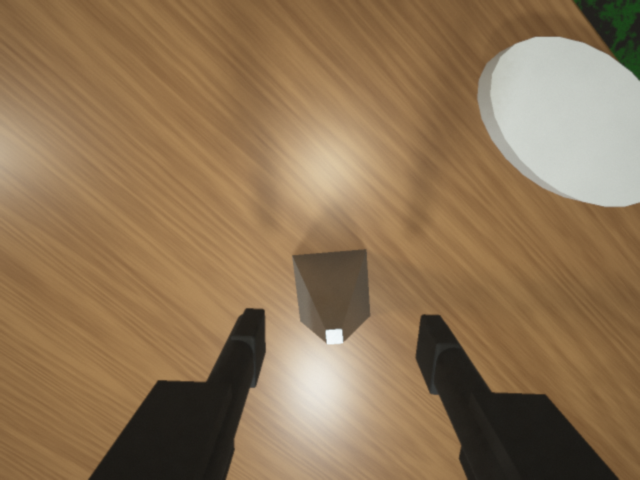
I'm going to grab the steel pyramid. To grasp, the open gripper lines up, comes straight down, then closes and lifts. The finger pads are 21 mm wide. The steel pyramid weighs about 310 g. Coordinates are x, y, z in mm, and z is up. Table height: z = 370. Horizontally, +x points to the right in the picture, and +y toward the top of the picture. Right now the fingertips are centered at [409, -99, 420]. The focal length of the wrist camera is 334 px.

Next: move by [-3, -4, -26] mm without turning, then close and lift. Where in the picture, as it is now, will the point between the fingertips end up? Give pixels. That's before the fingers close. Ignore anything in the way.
[332, 314]

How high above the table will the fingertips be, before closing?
24 mm

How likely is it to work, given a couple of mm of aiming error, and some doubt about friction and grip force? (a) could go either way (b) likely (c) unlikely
a

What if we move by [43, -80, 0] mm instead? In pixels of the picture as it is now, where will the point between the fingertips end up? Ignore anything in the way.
[421, 469]

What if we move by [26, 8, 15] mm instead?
[408, 337]

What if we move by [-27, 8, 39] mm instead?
[266, 376]

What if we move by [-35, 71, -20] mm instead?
[265, 171]

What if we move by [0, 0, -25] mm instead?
[339, 307]

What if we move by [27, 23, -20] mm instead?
[396, 271]

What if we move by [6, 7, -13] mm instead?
[353, 306]

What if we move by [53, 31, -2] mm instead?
[466, 269]
